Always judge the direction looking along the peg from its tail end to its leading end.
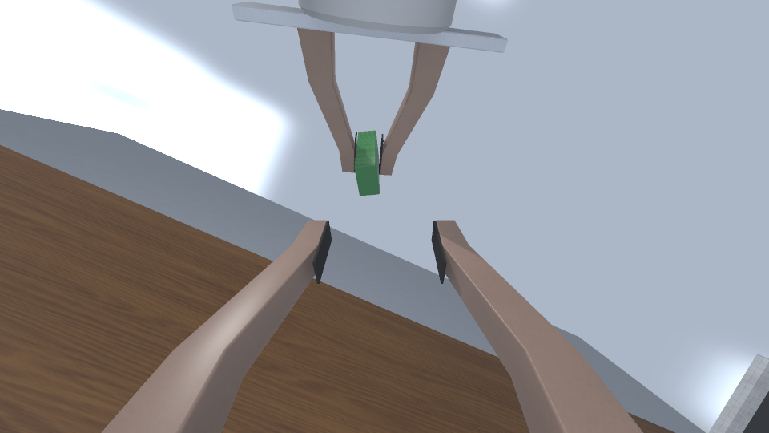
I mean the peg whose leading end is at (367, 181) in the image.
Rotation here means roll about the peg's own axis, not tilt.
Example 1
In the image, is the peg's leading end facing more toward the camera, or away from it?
Toward
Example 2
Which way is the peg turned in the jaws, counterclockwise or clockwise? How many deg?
10° clockwise
